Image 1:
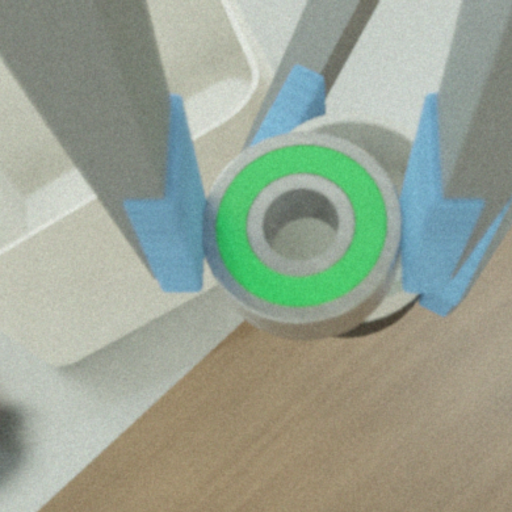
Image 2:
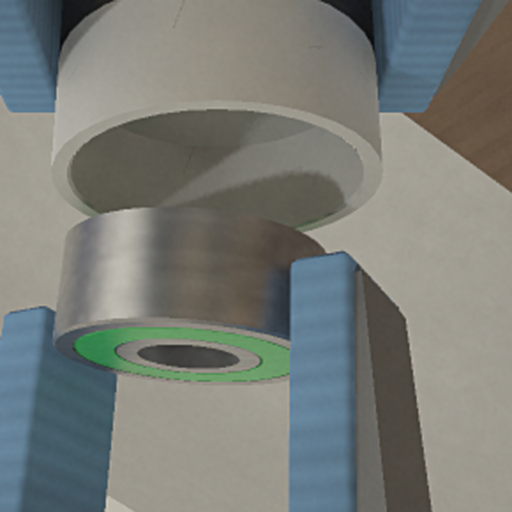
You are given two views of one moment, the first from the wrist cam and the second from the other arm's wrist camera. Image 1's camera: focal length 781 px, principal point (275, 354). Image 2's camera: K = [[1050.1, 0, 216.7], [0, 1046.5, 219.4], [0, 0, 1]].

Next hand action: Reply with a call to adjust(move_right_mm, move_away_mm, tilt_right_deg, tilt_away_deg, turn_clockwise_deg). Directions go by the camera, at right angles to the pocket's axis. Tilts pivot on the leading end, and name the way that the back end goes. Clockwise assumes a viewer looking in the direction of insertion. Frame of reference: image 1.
adjust(6.3, 9.4, 5, 1, 0)
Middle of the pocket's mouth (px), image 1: (352, 204)
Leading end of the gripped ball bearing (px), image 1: (306, 251)
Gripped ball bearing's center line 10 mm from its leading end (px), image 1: (301, 226)
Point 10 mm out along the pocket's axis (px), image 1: (357, 176)
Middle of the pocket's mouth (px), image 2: (217, 182)
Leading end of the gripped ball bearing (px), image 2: (196, 254)
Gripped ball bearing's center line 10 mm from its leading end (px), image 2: (189, 348)
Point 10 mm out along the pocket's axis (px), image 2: (217, 279)
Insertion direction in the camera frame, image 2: [0.00, -0.92, 0.39]
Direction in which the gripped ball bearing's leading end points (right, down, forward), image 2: [0.07, -0.93, 0.35]
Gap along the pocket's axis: 3.2 mm
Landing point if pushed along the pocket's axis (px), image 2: (196, 226)
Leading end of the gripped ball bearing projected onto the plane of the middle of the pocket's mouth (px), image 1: (306, 258)

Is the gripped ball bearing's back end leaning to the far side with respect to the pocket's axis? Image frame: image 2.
Yes

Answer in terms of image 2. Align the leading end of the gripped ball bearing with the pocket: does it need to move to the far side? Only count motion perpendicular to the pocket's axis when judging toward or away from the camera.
No

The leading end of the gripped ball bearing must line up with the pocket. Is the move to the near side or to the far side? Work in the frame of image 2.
Near side

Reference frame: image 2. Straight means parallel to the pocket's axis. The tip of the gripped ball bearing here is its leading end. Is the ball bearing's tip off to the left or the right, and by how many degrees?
The right, 4°

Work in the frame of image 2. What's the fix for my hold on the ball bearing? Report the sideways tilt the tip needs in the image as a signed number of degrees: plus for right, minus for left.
-4°
